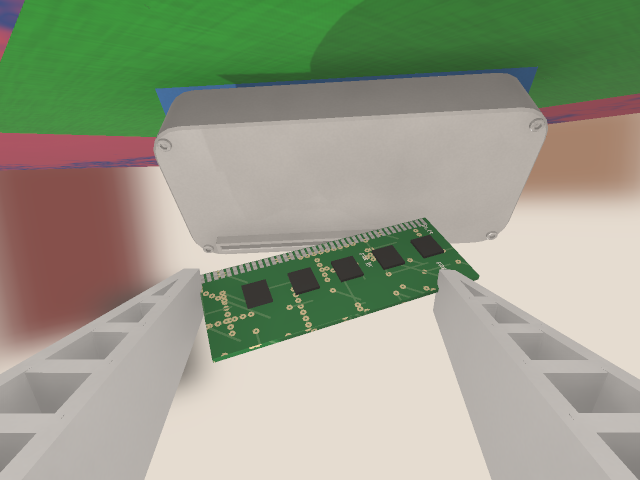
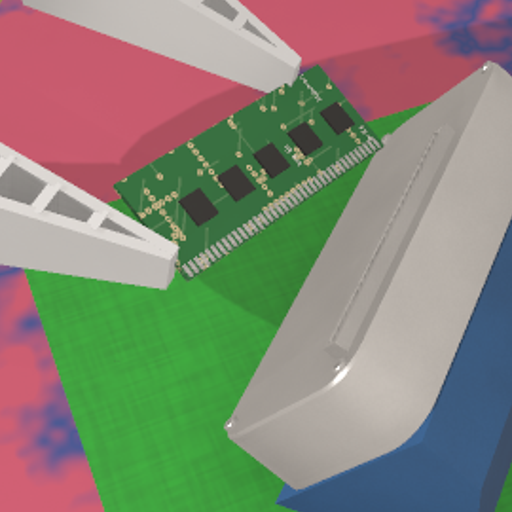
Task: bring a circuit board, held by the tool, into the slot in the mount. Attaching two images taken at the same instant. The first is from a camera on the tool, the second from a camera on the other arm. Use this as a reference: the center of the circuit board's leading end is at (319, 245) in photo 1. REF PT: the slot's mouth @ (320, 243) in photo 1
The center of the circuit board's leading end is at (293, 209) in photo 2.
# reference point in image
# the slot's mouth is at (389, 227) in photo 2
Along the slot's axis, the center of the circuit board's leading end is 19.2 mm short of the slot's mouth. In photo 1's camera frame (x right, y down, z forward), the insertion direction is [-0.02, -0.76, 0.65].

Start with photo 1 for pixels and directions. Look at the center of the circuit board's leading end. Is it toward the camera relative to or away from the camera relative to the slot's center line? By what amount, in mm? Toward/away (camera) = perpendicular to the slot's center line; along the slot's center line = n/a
Toward, 20.9 mm
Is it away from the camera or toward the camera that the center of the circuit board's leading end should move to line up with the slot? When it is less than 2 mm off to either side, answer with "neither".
Away
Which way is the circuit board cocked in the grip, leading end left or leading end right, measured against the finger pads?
Left
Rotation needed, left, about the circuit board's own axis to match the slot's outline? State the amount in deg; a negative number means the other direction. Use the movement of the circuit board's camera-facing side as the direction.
4
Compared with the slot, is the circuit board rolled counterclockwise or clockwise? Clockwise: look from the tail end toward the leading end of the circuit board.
Clockwise
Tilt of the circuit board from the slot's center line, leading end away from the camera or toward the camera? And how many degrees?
Away, 8°
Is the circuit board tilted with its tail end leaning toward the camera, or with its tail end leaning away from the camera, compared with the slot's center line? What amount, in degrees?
Toward, 8°
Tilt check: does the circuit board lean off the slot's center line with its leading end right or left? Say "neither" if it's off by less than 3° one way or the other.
Left
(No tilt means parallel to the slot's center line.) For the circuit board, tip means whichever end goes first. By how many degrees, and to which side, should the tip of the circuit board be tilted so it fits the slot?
19° to the right
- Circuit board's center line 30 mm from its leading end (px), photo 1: (356, 312)
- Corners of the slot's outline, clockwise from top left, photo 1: (224, 246), (416, 237), (416, 240), (225, 250)
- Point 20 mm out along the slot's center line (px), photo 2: (332, 178)
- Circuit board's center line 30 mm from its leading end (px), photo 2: (225, 123)
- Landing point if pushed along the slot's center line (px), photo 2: (345, 253)
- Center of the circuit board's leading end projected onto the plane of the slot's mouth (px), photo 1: (319, 205)
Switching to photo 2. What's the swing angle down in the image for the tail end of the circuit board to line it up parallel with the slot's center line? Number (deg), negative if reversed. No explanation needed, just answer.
11
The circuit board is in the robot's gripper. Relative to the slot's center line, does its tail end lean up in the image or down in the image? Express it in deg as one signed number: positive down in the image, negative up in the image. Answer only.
-11
